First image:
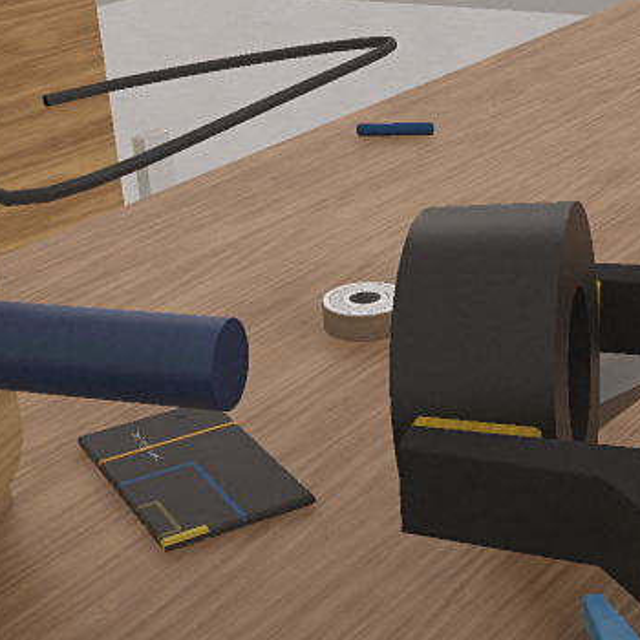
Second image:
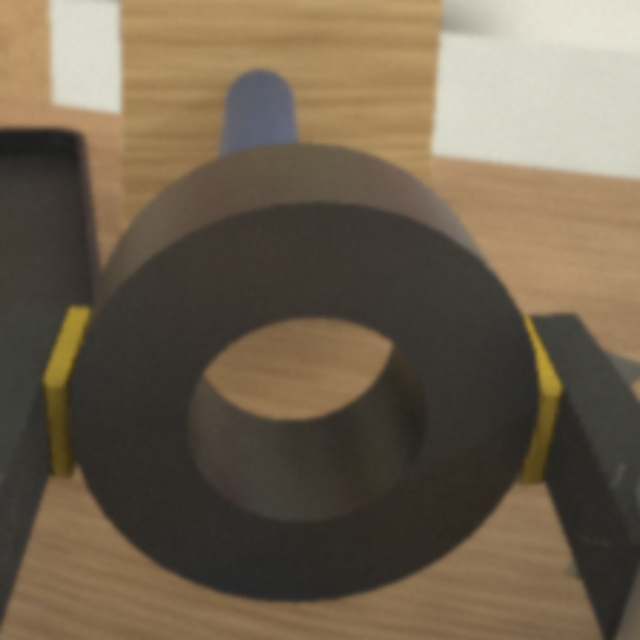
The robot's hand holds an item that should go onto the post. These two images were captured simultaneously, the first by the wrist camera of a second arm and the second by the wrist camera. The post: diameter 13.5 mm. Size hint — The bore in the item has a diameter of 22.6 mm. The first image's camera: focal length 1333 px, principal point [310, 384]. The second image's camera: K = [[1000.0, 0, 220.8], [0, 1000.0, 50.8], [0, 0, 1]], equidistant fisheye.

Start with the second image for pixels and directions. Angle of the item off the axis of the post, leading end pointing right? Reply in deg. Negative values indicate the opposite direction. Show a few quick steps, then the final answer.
Leading end at [294, 333]
20 mm back along its center line: [308, 425]
If it were straight, that would be at [299, 437]
The difference has a component of 9.3 px right
At about 10.7 px/mm, that's 9.3 / 10.7 = 0.9 mm
Its back end leans asin(0.9 / 20) = 3° that way, so its leading end points left
Answer: -3

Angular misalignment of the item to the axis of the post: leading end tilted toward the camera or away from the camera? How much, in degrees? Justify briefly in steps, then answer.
Leading end at [294, 333]
20 mm back along its center line: [308, 425]
If it were straight, that would be at [299, 437]
The difference has a component of 11.5 px toward the camera
At about 8.53 px/mm, that's 11.5 / 8.53 = 1.3 mm
Its back end leans asin(1.3 / 20) = 4° that way, so its leading end points away from the camera
Answer: away, 4°

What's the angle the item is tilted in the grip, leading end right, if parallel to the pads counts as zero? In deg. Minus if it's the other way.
-2

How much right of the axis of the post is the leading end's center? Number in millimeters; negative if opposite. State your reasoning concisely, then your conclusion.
Leading end at [294, 333], post at [257, 228]
Gap along the axis ≈ 28.3 mm
Pushed straight on, it lands at [289, 231]
Its miss has a component of 31.7 px right
Scale that way ≈ 7.28 px/mm
Offset = 31.7 / 7.28 = 4.4 mm
Answer: 4.4

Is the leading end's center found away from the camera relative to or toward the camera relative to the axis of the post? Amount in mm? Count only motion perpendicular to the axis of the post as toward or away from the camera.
away, 0.6 mm

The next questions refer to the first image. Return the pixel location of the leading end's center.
[432, 369]

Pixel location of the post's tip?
[230, 364]

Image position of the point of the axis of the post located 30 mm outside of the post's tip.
[436, 382]

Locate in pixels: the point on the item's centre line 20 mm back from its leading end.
[578, 369]

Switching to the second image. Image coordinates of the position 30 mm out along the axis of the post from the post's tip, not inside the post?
[254, 337]

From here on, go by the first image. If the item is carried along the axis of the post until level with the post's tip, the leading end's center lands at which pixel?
[242, 354]
